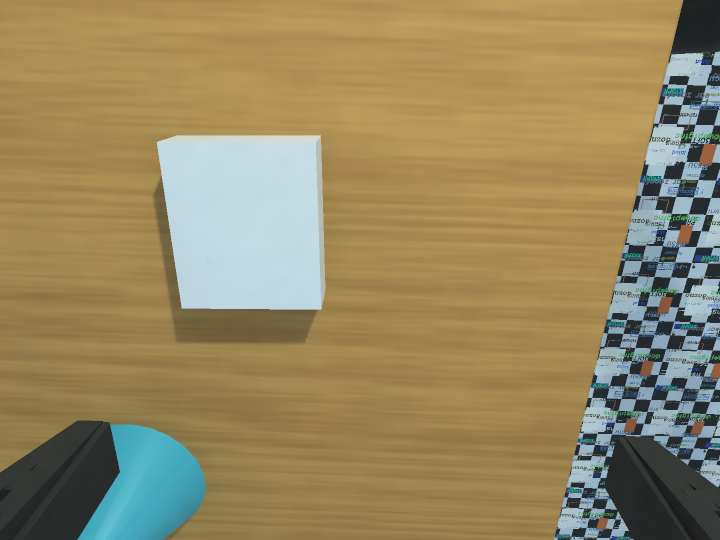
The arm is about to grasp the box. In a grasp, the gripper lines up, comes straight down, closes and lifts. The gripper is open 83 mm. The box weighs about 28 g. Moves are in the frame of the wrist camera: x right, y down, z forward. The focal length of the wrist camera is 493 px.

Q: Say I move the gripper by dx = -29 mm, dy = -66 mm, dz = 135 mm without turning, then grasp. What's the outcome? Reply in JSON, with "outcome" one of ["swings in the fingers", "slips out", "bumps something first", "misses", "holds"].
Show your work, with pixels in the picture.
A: Open fingertips: (201, 189) and (388, 193)
Their height above the table: 13 mm
Way in: a finger hits the box at (193, 205).
Answer: {"outcome": "bumps something first"}
